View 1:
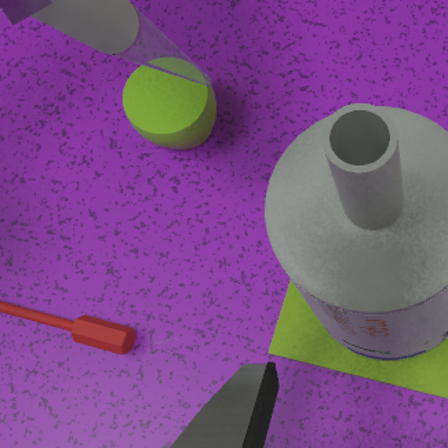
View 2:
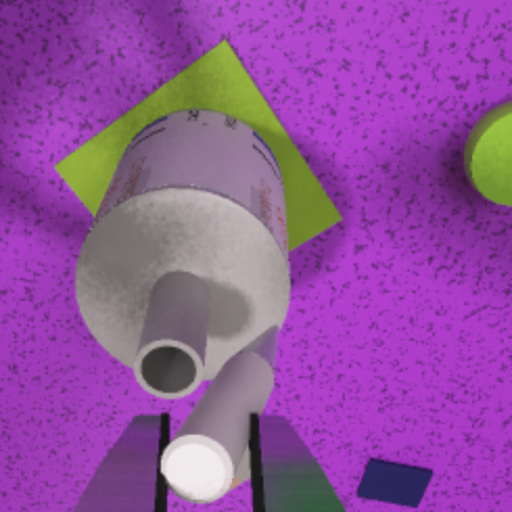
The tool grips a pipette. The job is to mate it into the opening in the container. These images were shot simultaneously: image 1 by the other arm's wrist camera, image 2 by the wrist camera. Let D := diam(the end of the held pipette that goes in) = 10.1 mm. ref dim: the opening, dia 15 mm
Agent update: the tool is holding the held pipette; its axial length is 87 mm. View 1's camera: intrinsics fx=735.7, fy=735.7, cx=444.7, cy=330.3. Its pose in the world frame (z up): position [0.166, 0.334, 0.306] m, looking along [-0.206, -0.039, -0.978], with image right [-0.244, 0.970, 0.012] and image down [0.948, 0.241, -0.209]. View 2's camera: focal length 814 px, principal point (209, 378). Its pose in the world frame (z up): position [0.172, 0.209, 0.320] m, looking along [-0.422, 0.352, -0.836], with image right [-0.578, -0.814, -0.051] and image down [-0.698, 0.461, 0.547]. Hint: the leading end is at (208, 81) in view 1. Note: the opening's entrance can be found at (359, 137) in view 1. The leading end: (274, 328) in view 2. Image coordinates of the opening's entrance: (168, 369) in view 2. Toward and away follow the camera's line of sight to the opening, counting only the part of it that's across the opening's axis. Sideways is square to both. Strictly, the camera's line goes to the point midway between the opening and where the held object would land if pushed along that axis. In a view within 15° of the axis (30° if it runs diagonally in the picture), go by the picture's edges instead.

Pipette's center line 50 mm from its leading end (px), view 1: (82, 6)
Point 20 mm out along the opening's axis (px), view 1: (350, 95)
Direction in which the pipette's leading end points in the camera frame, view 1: [0.10, -0.09, 0.99]
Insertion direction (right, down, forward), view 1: [-0.01, 0.21, 0.98]
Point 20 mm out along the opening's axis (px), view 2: (161, 413)
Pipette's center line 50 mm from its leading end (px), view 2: (239, 392)
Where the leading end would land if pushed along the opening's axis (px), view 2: (273, 301)
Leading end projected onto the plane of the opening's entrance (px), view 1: (224, 111)

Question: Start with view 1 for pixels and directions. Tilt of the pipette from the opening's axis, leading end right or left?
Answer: Right

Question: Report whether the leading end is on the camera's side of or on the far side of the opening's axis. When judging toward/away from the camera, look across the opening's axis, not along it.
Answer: Far side

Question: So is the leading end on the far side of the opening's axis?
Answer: Yes

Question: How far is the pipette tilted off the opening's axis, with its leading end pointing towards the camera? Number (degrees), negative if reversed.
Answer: -14

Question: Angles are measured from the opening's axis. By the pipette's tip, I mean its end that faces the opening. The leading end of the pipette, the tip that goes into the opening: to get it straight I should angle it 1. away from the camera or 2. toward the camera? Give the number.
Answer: 2

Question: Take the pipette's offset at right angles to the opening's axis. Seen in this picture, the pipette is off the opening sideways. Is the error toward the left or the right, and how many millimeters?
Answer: Toward the left, 28.9 mm

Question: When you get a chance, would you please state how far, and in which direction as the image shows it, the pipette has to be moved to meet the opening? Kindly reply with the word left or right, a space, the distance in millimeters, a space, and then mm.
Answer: right 28.9 mm

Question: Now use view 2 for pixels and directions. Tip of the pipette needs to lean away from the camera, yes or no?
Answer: No

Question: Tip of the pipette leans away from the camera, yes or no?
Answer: Yes
